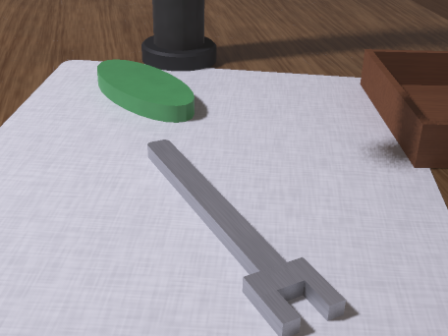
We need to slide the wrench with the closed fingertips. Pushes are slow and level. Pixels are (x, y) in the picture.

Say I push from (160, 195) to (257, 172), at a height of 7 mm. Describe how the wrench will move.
It slides, and turns clockwise by about 30° (seen from above).
